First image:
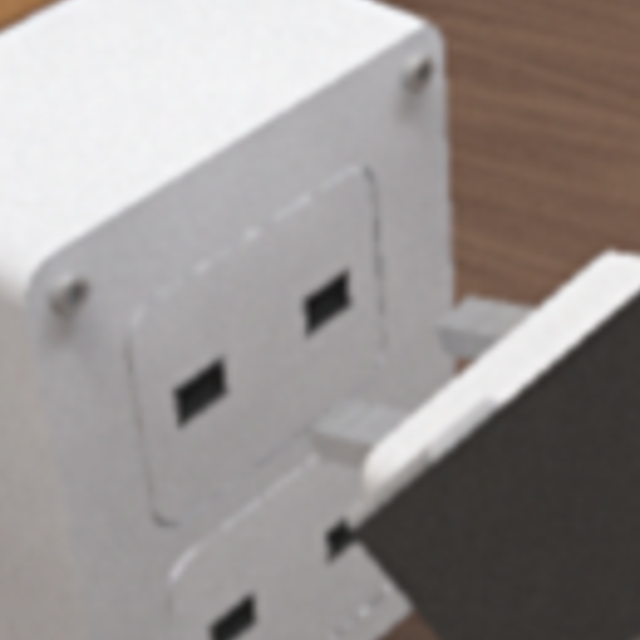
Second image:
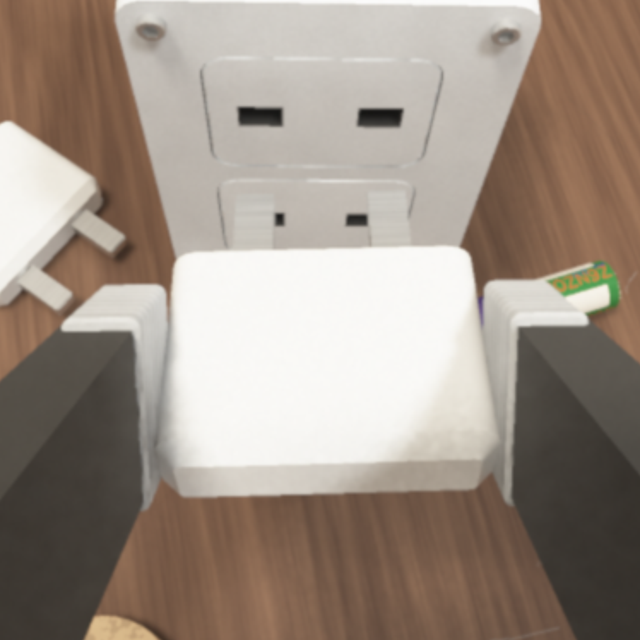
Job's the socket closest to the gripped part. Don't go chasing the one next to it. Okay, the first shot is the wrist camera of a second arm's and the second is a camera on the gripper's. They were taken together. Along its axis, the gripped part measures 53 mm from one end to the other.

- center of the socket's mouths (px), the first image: (265, 346)
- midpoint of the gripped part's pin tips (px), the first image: (392, 374)
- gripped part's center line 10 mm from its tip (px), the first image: (456, 388)
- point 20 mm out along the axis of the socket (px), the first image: (391, 410)
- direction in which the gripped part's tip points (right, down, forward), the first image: [-0.76, -0.18, 0.63]
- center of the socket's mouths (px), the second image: (320, 117)
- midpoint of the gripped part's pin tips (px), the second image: (320, 199)
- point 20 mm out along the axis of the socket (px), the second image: (321, 212)
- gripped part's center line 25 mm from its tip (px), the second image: (324, 314)
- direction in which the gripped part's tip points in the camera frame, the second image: [-0.03, -0.78, 0.63]
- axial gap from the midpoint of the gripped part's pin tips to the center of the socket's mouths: 20.8 mm
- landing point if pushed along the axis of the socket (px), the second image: (319, 97)
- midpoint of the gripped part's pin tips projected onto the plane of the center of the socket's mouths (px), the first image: (259, 308)
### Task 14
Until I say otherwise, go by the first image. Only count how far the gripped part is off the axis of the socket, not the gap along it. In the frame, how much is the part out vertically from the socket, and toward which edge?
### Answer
3.7 mm, toward the top edge
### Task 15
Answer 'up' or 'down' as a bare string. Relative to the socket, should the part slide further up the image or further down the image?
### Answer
down
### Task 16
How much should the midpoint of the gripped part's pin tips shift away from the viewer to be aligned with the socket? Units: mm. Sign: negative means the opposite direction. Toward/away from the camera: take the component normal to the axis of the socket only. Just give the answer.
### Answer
4.7
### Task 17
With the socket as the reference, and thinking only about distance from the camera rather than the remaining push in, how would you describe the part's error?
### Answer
Closer to the camera than the target
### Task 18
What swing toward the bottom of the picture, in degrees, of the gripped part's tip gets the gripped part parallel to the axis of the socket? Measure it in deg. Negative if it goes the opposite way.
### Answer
-10
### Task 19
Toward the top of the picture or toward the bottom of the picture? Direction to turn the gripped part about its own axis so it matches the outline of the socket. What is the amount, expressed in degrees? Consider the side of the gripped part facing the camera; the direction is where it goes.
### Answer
2° up
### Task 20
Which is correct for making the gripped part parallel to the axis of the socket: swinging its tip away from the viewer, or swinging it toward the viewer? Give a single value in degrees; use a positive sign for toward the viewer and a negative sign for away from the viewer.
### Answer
12
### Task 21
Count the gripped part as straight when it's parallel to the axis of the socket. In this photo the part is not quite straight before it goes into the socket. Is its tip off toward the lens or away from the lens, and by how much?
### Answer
Away from the lens, 12°
